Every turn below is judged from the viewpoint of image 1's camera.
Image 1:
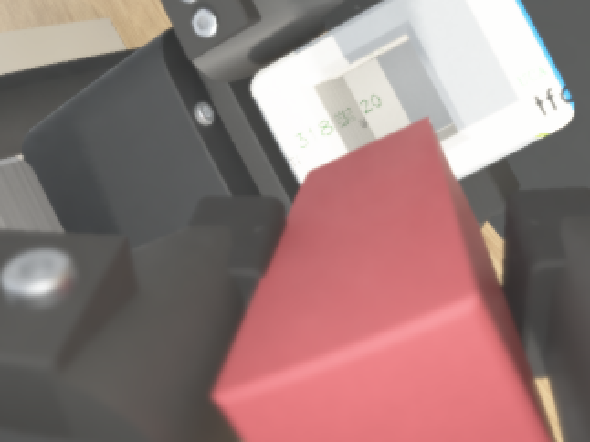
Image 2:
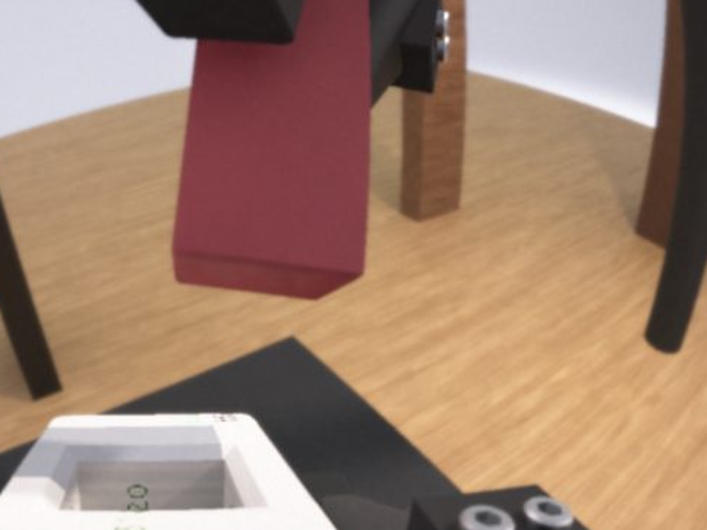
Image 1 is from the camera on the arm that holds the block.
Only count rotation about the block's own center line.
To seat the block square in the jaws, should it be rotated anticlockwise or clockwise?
Clockwise

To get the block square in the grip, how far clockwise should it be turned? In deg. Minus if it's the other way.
24
